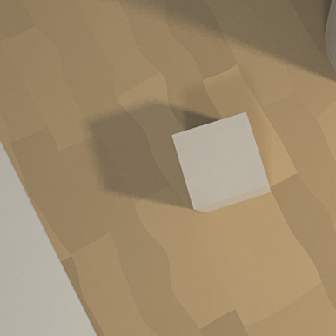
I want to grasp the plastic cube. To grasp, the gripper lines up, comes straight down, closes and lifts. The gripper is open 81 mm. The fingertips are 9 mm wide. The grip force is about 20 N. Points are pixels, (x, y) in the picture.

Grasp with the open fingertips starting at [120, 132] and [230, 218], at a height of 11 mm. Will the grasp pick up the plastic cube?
No.
